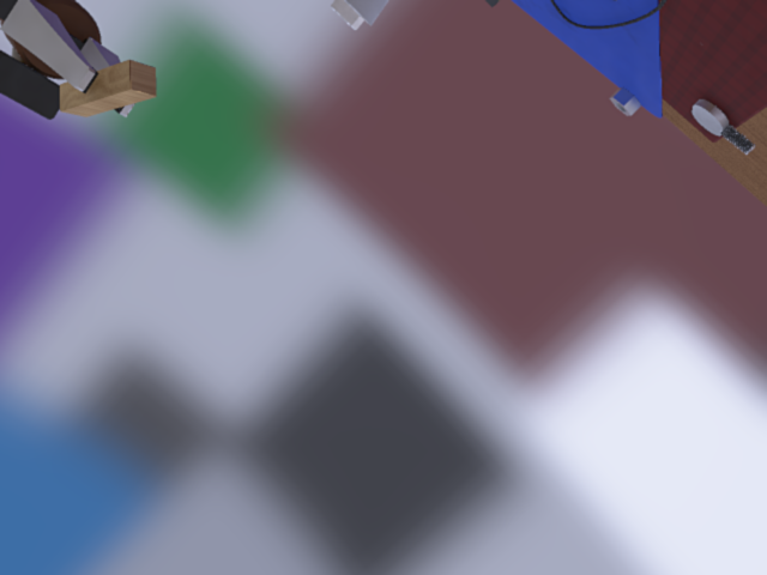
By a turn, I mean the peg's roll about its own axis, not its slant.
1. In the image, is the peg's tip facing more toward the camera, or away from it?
Toward
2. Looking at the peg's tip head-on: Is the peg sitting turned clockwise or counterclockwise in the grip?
Counterclockwise
